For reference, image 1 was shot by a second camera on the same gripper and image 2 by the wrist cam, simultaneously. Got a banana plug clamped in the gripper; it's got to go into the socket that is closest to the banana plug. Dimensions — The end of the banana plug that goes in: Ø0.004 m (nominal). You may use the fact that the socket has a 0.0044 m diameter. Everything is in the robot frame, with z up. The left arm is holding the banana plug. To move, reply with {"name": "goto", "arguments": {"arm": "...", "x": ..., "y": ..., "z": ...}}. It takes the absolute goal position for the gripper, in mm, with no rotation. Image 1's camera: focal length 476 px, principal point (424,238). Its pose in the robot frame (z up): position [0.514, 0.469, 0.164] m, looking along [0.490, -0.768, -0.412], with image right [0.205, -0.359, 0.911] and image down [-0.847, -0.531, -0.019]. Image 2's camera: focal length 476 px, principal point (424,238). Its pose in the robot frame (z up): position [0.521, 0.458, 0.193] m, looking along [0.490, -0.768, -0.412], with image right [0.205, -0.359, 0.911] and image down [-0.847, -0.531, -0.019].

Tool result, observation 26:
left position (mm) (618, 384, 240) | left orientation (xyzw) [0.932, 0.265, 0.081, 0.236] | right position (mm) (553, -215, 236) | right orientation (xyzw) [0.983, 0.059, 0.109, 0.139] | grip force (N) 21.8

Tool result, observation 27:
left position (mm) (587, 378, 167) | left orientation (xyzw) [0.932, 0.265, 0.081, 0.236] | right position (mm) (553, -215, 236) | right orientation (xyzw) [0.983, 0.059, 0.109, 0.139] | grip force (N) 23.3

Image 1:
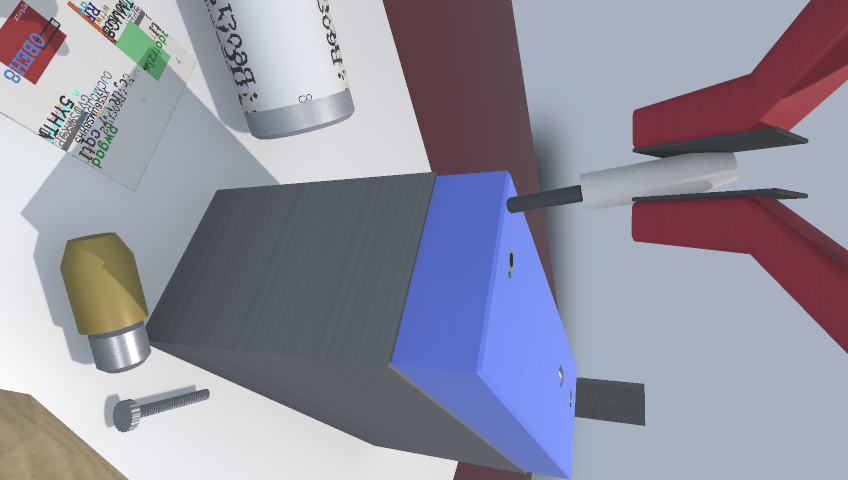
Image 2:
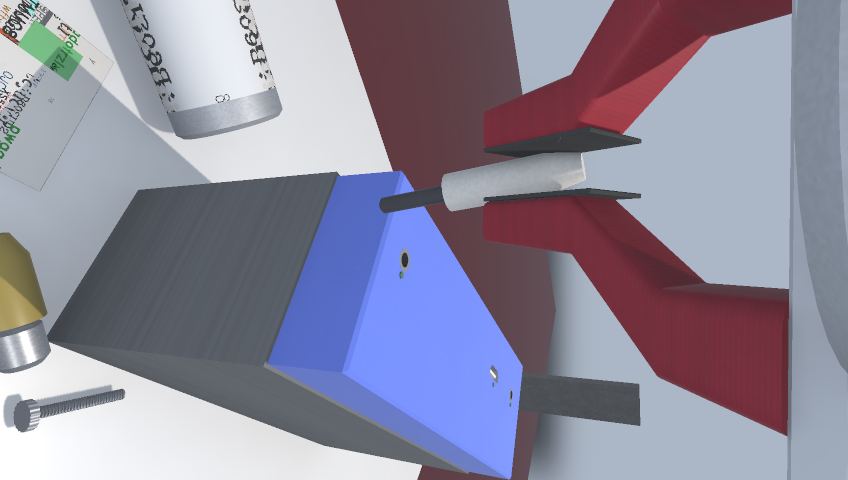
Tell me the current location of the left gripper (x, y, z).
(587, 378, 167)
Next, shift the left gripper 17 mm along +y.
{"name": "goto", "arguments": {"arm": "left", "x": 587, "y": 395, "z": 167}}
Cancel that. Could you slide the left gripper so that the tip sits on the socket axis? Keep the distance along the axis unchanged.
{"name": "goto", "arguments": {"arm": "left", "x": 586, "y": 352, "z": 167}}
